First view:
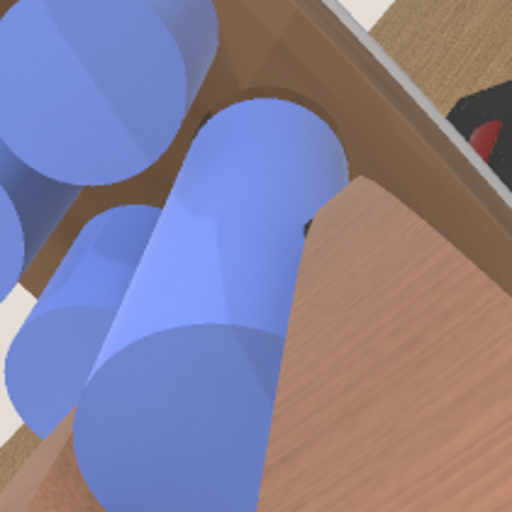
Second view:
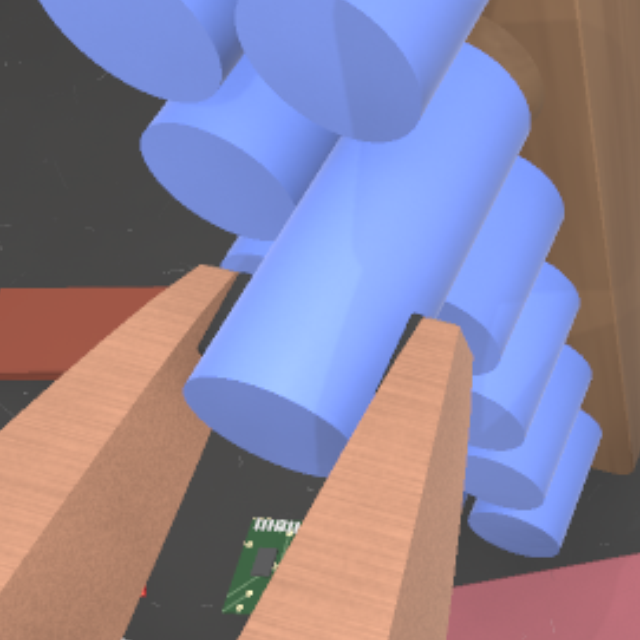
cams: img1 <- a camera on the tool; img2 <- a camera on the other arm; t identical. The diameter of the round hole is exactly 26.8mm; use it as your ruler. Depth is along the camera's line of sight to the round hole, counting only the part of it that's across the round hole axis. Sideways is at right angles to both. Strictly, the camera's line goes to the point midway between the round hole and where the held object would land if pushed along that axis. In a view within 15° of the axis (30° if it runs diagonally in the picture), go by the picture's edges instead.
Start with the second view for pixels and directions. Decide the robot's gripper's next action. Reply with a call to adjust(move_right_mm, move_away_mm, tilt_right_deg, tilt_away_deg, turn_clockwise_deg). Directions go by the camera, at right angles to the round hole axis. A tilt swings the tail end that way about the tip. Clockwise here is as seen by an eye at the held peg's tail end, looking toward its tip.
adjust(0.0, -0.1, 0, 0, 0)
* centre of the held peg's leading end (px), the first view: [266, 178]
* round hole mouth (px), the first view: [268, 163]
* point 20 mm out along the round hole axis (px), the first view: [261, 207]
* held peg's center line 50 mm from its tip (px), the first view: [241, 329]
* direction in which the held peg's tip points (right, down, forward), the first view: [0.16, -0.26, 0.95]
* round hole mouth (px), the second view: [474, 72]
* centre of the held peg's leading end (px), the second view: [460, 98]
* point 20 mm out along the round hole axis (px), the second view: [432, 148]
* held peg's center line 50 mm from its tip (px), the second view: [341, 311]
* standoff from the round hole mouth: 7 mm
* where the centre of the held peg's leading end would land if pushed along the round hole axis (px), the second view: [475, 73]
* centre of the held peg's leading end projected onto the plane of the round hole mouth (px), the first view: [268, 164]

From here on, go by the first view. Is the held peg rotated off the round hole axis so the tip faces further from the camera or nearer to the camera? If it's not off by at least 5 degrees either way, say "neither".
neither

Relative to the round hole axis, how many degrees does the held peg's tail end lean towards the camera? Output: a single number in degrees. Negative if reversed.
0
